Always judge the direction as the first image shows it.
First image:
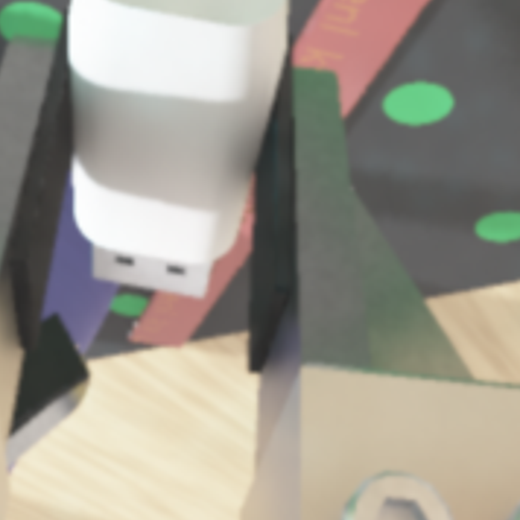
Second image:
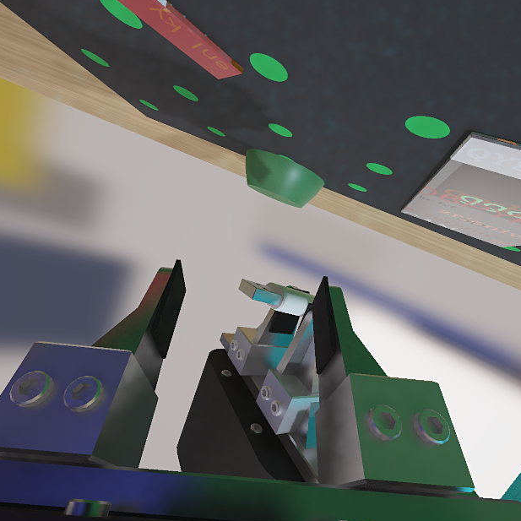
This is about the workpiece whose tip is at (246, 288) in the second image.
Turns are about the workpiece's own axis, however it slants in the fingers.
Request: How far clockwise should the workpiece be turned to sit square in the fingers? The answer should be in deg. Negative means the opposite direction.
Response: -5.0
